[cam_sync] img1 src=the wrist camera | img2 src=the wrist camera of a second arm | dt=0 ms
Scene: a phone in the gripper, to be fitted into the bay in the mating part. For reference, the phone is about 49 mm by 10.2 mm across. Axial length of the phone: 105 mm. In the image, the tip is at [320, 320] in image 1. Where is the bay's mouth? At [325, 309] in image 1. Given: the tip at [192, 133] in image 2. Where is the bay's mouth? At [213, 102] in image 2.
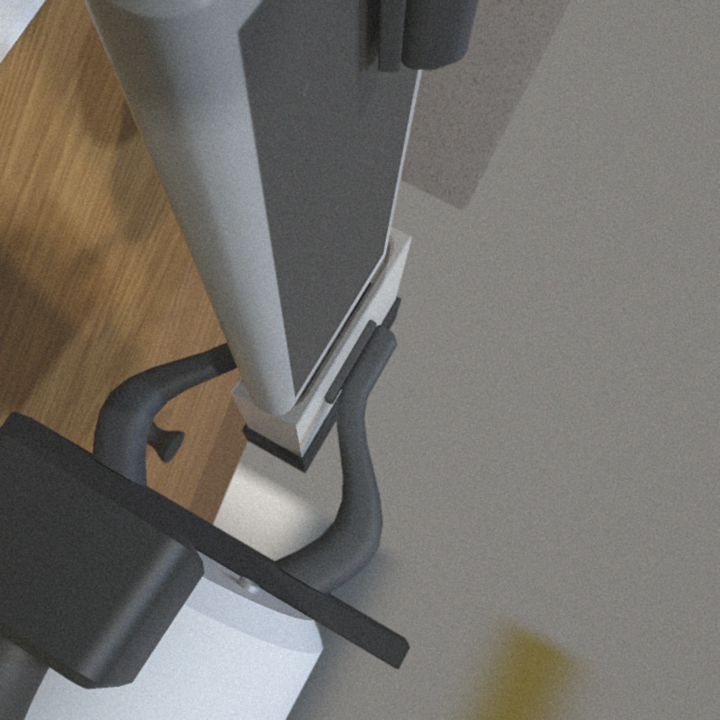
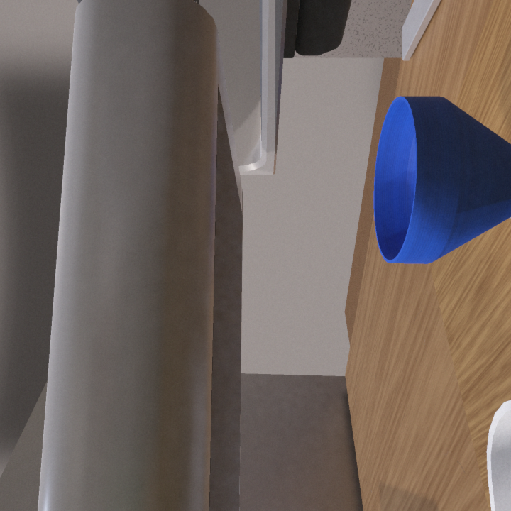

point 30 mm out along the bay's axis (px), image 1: [325, 248]
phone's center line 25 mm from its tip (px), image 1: [320, 270]
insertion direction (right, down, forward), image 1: [-0.06, 0.30, 0.95]
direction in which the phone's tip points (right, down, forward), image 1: [-0.06, 0.30, 0.95]
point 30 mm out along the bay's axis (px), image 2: [208, 332]
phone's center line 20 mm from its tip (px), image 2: [187, 302]
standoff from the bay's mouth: 7 mm
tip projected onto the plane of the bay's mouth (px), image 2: [193, 80]
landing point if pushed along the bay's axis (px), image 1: [320, 331]

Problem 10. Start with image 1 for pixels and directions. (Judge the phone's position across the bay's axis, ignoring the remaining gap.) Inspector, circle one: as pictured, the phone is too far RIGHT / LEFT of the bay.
Left

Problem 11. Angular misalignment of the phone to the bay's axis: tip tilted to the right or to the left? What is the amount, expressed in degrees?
0°

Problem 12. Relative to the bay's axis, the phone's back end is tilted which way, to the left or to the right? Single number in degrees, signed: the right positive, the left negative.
0

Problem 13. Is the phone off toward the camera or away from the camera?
toward the camera
